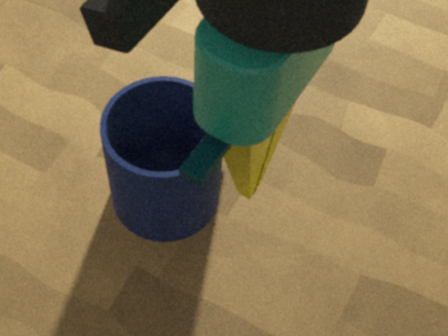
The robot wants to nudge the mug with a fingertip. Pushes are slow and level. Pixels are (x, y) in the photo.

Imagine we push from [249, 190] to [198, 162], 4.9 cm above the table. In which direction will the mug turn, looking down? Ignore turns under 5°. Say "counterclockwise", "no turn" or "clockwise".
no turn
